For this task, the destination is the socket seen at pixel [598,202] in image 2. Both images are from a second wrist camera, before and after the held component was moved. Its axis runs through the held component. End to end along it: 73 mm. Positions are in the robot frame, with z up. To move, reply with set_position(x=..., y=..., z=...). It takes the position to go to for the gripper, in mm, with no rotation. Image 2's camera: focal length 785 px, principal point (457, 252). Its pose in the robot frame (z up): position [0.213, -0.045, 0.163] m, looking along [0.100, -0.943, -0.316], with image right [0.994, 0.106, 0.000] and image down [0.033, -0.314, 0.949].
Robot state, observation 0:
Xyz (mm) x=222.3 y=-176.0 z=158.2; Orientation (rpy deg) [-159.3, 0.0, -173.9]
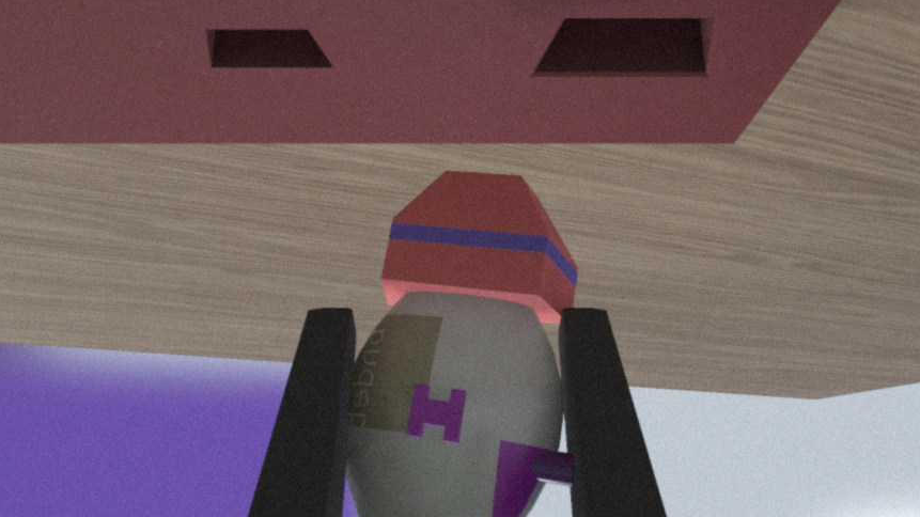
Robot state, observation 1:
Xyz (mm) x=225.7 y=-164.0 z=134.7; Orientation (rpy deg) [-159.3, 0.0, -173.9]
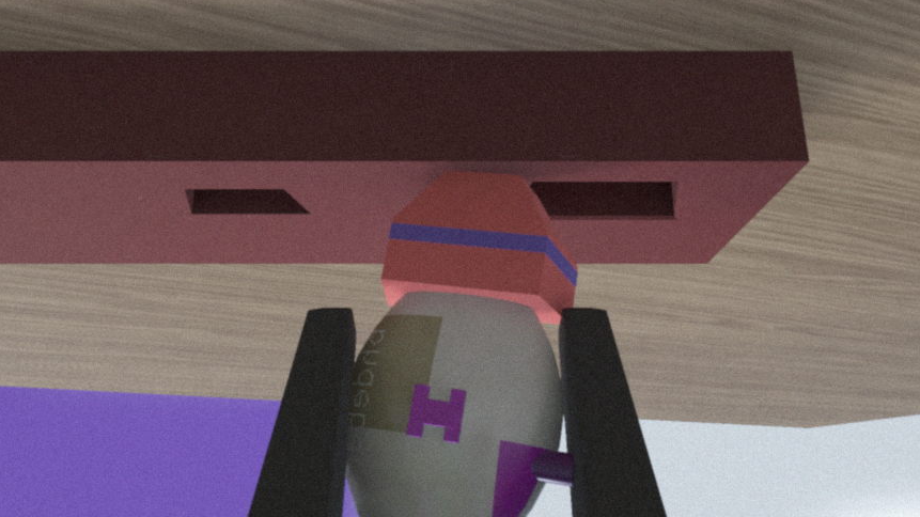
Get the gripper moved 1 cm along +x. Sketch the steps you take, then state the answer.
Now at x=225.7 y=-164.0 z=134.7
Move by x=10.0 y=0.0 z=0.0
x: 225.7 + 10.0 = 235.7
y: -164.0 + 0.0 = -164.0
z: 134.7 + 0.0 = 134.7
Answer: set_position(x=235.7, y=-164.0, z=134.7)

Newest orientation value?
[-159.3, 0.0, -173.9]

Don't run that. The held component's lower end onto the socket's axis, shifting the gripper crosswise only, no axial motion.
set_position(x=246.8, y=-173.2, z=134.7)
